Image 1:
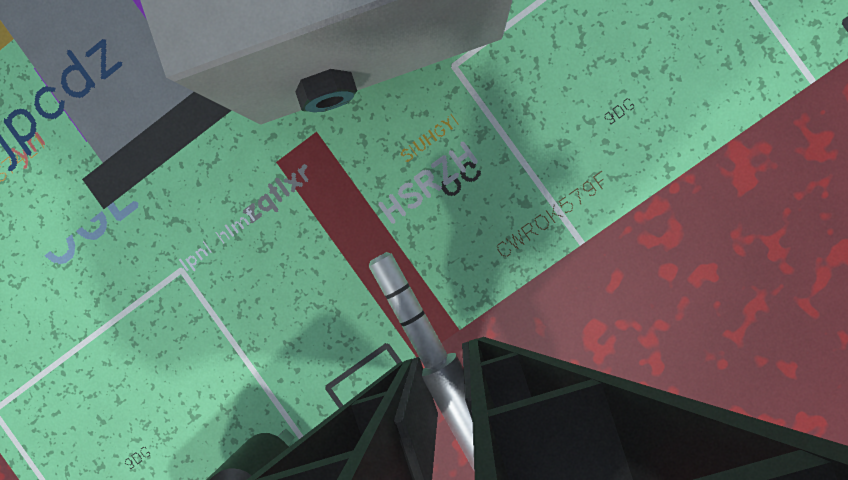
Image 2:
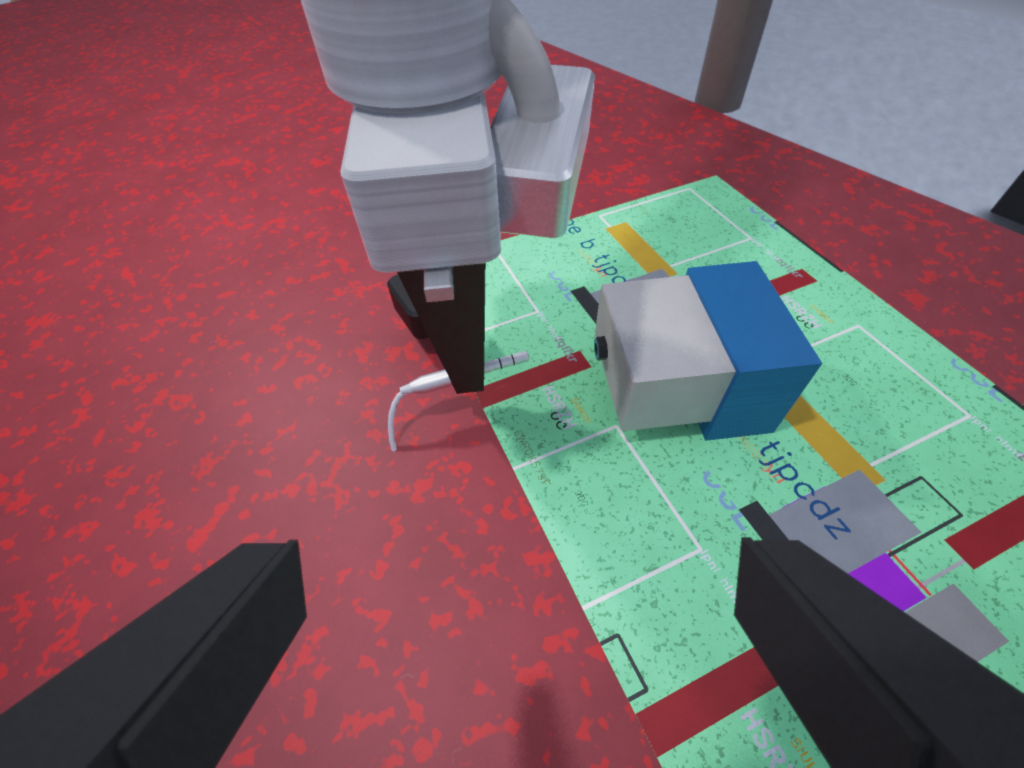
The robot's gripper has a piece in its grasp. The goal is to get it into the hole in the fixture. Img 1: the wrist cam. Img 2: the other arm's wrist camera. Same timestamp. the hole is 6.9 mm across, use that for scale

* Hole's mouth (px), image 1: (329, 102)
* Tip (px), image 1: (378, 256)
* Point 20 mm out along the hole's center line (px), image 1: (356, 181)
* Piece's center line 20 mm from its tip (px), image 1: (418, 328)
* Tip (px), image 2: (528, 355)
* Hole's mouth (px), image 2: (596, 348)
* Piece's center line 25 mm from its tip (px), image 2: (486, 367)
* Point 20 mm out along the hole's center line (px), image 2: (561, 352)
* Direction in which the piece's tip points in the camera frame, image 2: [0.96, -0.27, 0.12]
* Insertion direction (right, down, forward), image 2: [0.99, -0.11, 0.04]
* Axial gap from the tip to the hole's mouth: 38.9 mm
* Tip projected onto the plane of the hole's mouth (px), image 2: (596, 348)
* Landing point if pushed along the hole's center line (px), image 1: (327, 103)
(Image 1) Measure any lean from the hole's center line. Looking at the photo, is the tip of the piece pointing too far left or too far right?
It's pointing too far left.
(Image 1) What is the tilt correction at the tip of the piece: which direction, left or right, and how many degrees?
Right, 11°
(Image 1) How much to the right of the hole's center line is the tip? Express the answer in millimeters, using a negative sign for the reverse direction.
-0.6
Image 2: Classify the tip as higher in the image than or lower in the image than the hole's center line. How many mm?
0.3 mm higher
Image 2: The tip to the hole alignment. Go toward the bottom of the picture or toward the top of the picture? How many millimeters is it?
0.3 mm down
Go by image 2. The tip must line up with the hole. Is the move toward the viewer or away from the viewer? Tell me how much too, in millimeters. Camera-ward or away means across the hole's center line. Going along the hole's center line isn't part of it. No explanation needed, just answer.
0.6 mm toward
